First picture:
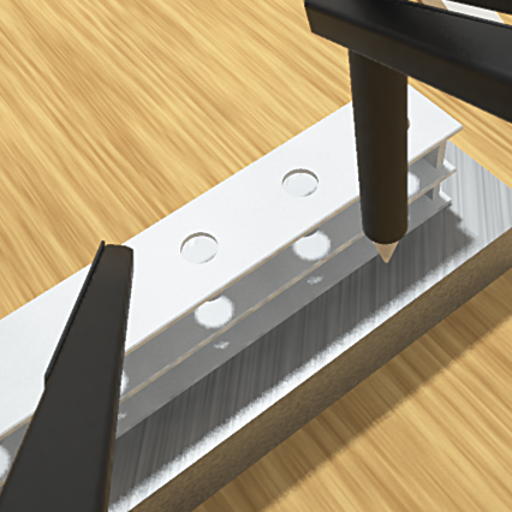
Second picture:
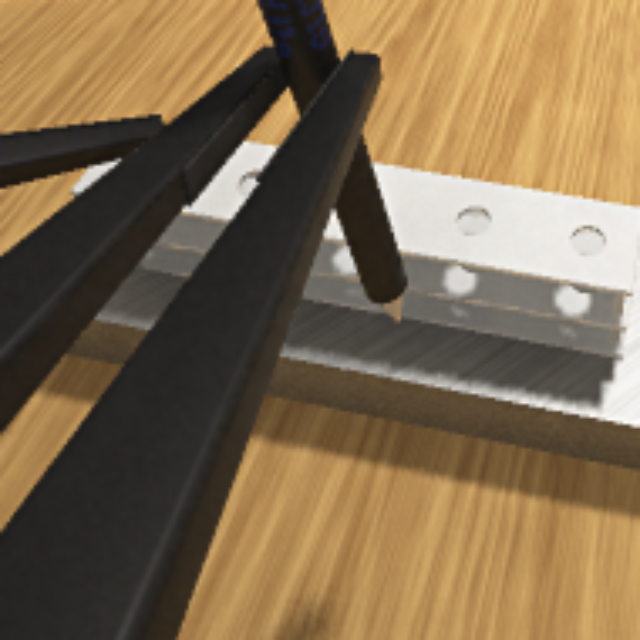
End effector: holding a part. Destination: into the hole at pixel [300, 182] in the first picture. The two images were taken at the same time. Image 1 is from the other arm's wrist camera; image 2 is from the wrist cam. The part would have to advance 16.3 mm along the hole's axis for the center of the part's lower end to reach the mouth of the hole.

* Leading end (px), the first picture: [386, 260]
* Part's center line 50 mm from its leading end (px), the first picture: [380, 125]
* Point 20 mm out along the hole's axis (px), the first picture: [297, 135]
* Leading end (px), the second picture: [398, 320]
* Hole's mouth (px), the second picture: [473, 221]
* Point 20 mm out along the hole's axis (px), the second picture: [470, 178]
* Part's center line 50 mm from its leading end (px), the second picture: [354, 191]
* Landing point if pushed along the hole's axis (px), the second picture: [404, 353]
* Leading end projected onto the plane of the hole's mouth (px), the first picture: [383, 297]
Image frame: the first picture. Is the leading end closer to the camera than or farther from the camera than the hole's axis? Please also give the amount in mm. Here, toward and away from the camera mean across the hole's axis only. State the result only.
Closer, 35.9 mm
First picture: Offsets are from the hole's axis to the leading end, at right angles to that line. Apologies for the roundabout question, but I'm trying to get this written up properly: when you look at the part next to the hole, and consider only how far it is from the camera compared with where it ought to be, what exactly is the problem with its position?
It's too close to the camera
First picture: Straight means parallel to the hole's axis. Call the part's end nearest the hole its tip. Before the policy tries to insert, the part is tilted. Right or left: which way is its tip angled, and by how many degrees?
Right, 3 degrees
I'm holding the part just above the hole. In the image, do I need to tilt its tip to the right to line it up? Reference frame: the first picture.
No
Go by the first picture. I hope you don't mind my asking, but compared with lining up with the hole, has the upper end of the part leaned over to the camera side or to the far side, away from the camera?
Camera side
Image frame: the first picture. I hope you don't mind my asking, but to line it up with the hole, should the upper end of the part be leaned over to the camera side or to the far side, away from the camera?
Far side
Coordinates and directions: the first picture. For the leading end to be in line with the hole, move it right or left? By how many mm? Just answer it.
Left, 21.5 mm
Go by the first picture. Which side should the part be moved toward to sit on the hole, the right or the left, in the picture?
left
